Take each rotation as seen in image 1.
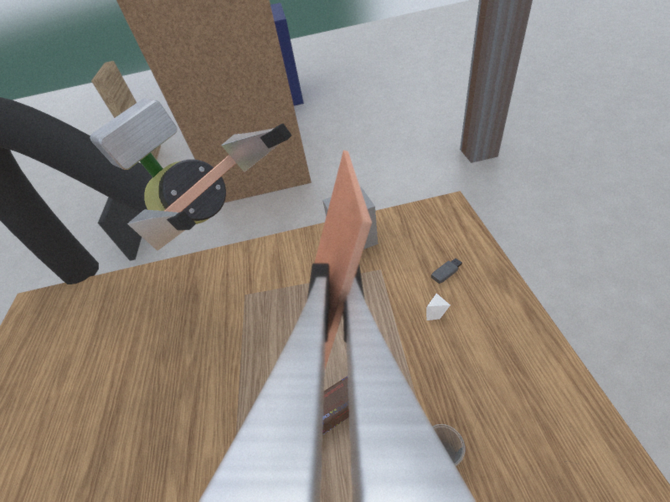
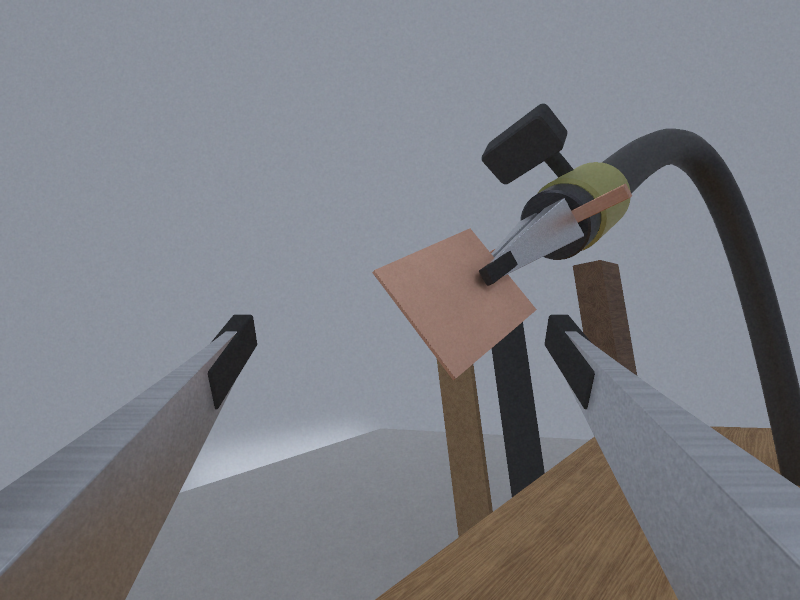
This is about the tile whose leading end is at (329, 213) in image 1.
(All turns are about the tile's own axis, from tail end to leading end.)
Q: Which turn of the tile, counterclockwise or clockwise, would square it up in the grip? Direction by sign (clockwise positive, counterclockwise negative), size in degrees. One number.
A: -14.1
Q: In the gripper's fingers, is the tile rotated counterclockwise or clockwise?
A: clockwise
